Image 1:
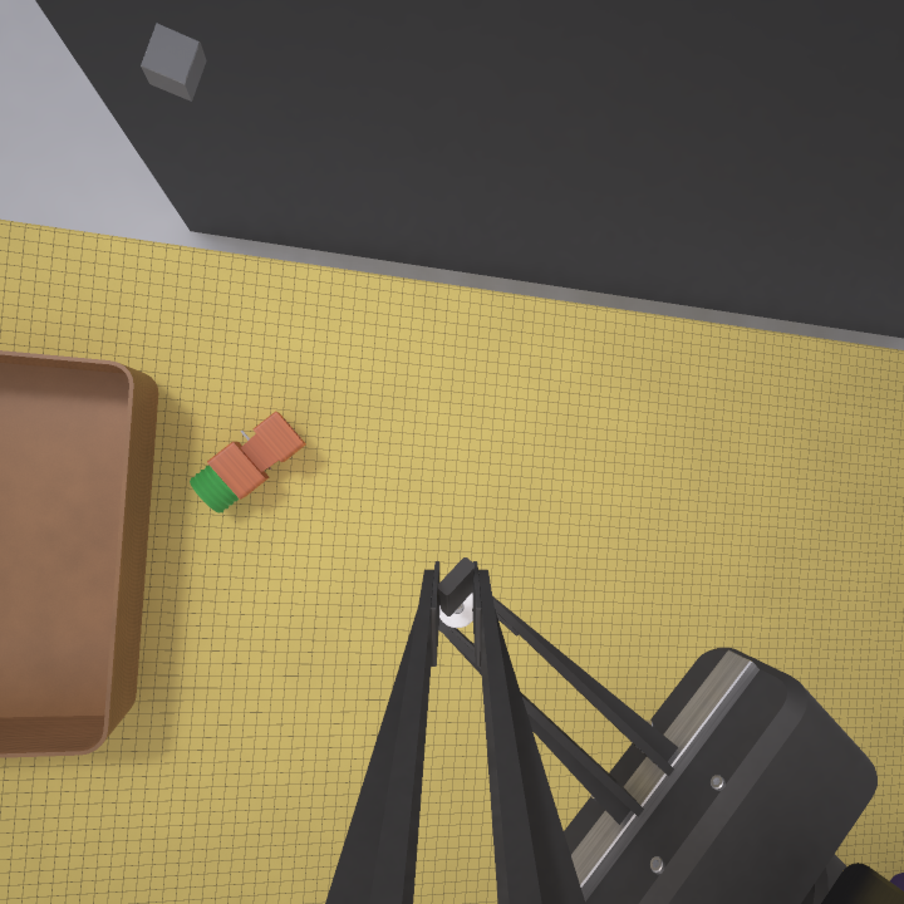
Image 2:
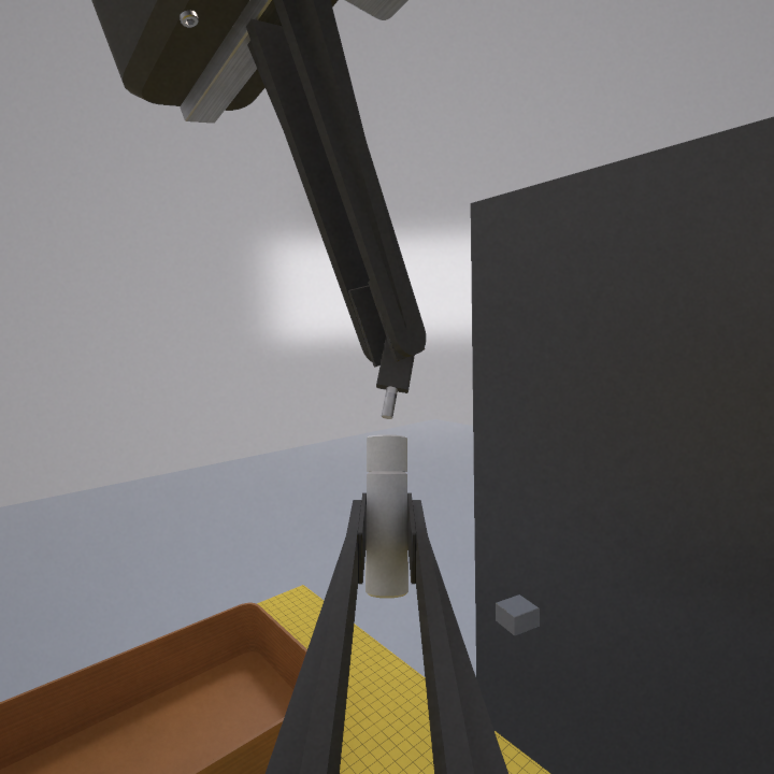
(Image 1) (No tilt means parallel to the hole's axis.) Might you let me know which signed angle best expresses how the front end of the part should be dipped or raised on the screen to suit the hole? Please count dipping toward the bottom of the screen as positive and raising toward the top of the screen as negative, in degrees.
-14°
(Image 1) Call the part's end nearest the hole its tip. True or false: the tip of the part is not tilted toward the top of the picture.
True
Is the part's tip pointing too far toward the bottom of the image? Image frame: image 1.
Yes
